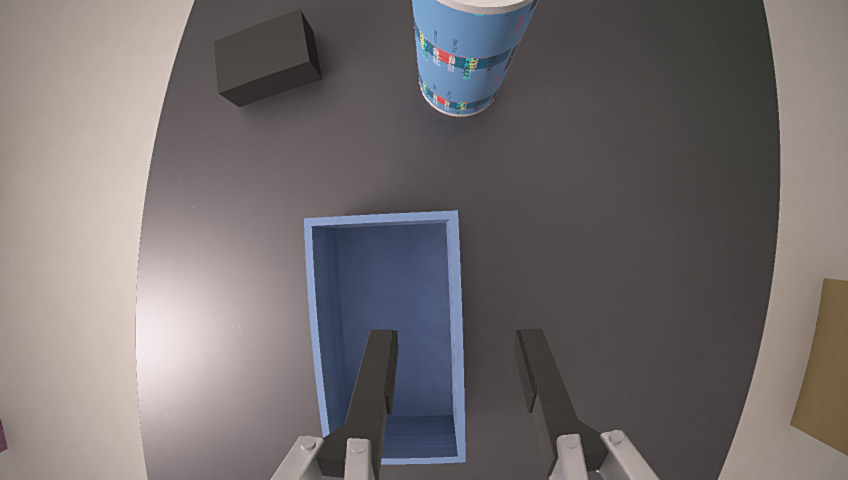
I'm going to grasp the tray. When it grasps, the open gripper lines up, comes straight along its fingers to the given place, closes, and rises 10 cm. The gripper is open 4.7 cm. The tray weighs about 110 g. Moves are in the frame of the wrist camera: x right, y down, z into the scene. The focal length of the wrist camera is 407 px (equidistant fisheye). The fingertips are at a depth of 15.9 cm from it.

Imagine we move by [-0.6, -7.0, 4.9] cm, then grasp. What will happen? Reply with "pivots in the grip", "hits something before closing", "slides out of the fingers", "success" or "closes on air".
closes on air

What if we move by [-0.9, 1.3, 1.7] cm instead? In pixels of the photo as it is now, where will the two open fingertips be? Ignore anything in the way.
[381, 359] and [486, 359]

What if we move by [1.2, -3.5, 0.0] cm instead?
[428, 252] and [544, 252]

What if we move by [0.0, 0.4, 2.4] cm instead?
[401, 335] and [502, 335]

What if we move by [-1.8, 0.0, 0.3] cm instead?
[355, 337] and [470, 339]
